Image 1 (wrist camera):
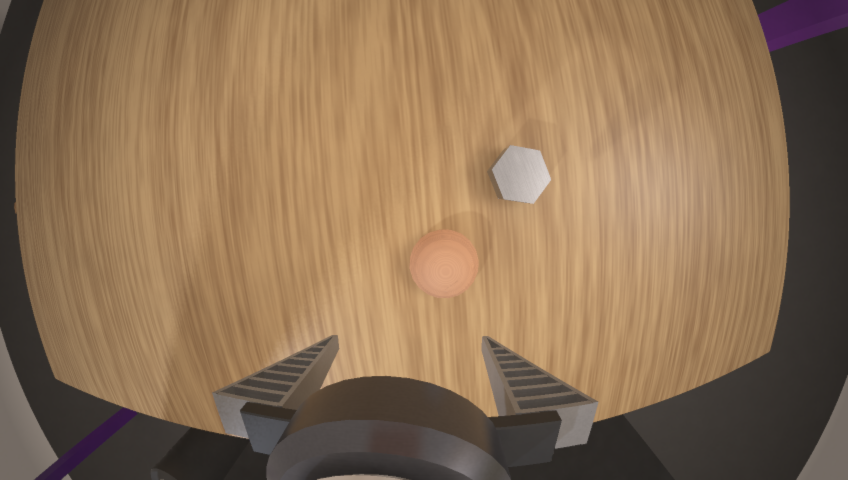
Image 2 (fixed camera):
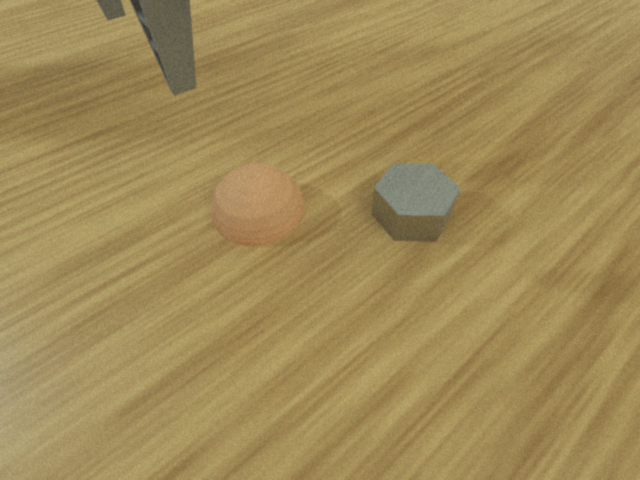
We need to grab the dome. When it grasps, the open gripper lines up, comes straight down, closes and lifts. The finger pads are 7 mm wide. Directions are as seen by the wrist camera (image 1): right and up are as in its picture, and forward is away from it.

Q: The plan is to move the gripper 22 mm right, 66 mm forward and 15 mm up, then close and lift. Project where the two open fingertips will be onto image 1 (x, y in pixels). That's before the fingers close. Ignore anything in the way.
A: [395, 291] and [498, 290]

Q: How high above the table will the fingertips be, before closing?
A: 13 mm

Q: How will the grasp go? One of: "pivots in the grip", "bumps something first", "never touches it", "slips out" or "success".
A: slips out

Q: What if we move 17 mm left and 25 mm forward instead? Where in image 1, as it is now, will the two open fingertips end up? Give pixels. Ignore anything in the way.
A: [321, 326] and [443, 329]

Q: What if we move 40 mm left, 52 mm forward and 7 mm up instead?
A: [300, 303] and [403, 306]

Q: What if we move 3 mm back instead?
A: [336, 344] and [482, 345]

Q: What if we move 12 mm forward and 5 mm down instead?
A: [344, 344] and [477, 345]

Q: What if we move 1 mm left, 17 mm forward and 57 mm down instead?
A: [351, 424] and [470, 426]

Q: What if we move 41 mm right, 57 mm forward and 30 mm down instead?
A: [423, 360] and [524, 357]

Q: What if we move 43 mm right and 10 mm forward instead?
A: [428, 338] and [558, 332]

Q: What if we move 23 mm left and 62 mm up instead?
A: [291, 213] and [433, 210]
